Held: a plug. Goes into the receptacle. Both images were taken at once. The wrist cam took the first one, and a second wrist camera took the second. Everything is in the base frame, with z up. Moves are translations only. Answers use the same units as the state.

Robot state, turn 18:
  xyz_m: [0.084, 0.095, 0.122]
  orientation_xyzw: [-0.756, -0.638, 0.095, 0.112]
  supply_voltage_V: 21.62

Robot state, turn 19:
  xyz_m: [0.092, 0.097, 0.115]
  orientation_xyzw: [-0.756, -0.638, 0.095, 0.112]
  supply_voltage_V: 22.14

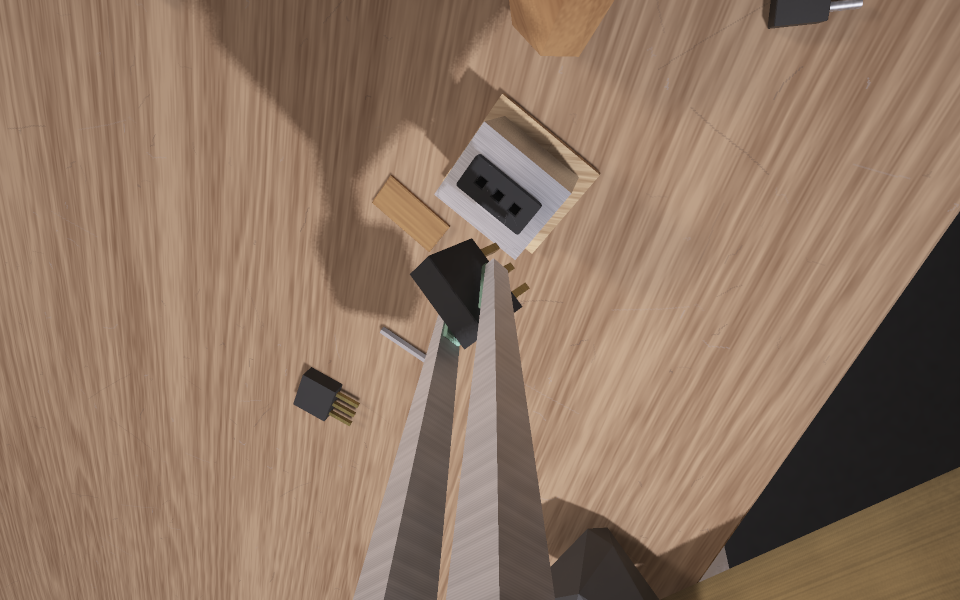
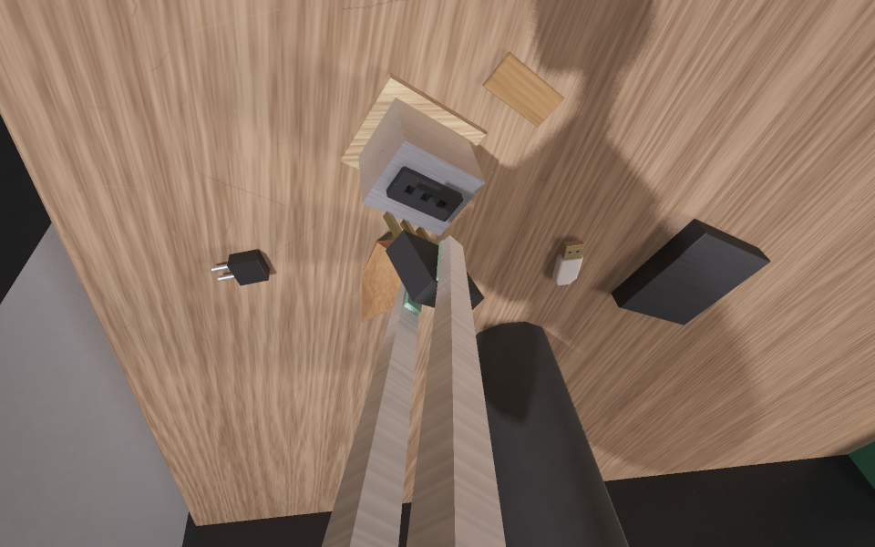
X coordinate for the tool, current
0.092

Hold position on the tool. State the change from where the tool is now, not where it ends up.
[0.000, 0.000, 0.000]
